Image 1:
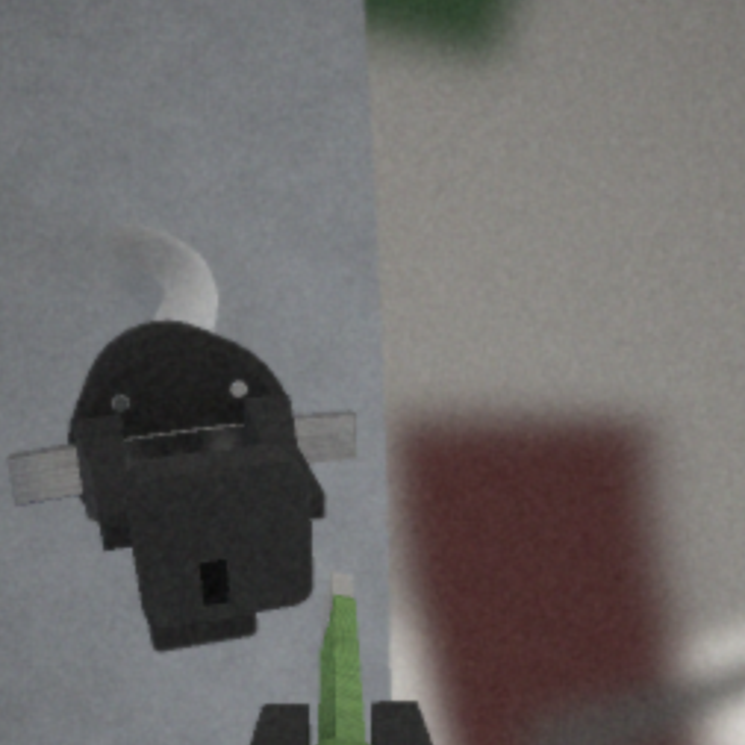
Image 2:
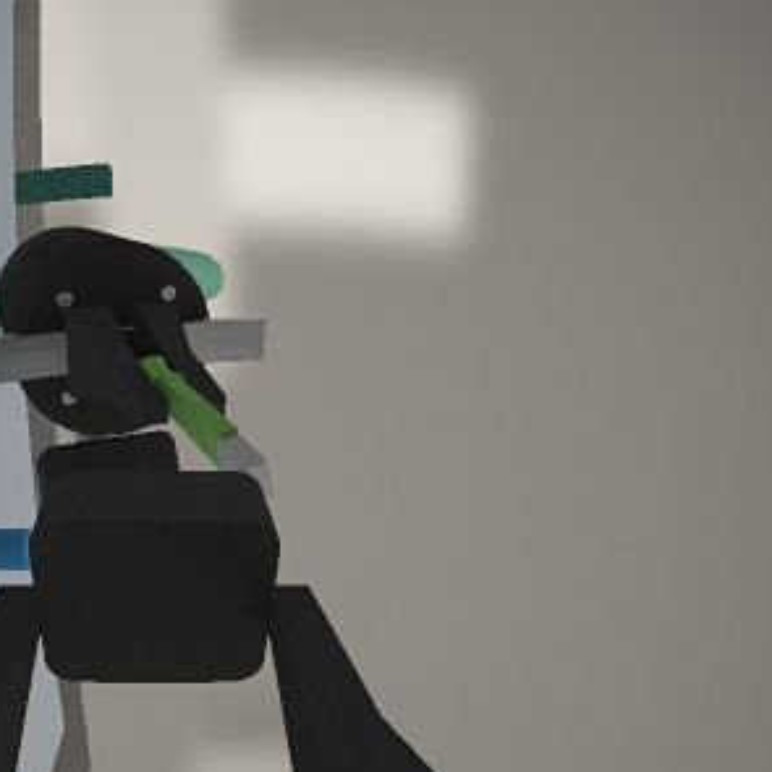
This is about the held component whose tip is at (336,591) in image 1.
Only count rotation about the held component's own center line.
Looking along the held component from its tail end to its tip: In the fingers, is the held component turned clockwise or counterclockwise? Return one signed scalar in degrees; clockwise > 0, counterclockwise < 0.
15

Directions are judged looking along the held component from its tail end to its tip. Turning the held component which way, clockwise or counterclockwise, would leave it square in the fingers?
counterclockwise

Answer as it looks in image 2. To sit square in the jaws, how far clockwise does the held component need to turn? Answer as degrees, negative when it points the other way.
15

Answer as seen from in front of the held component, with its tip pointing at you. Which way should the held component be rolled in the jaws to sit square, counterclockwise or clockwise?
clockwise
